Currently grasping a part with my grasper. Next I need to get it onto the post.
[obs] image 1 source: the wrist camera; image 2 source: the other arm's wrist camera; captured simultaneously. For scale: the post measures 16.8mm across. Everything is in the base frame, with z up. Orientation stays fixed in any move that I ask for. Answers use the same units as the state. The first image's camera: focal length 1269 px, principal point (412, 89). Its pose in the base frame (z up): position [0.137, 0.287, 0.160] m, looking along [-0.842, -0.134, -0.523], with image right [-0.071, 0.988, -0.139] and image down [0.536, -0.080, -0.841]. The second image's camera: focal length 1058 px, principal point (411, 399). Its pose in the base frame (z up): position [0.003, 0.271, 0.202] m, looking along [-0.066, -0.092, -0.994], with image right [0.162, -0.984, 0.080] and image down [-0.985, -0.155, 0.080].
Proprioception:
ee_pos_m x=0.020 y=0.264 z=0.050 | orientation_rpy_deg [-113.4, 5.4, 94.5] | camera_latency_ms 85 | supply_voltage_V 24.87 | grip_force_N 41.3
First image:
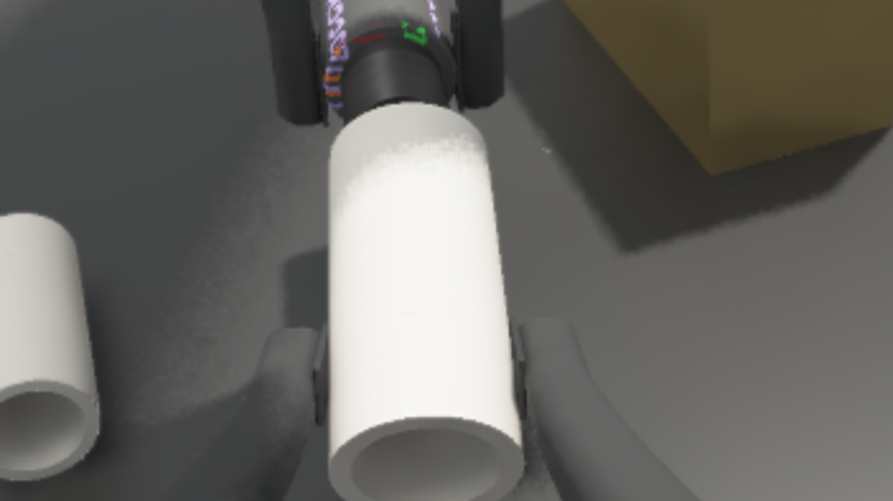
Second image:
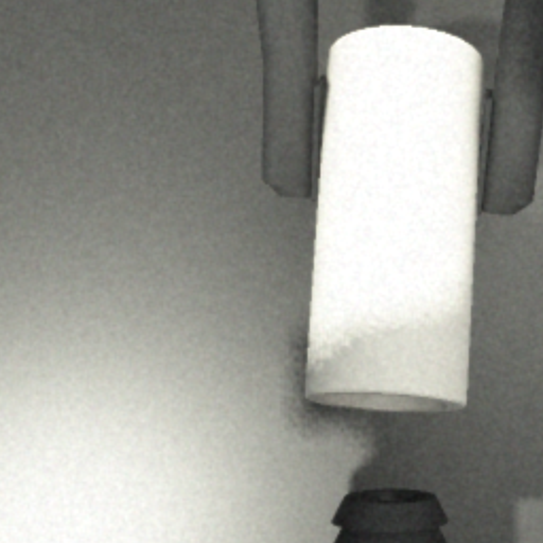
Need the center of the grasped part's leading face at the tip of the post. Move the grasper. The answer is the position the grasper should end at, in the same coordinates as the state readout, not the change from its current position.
x=0.007 y=0.261 z=0.045
